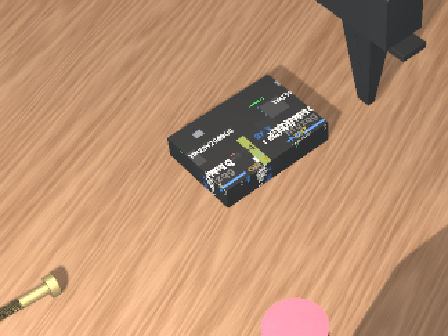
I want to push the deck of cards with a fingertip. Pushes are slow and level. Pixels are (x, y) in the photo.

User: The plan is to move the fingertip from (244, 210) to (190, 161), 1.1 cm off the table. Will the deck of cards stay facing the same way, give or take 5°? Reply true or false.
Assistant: false
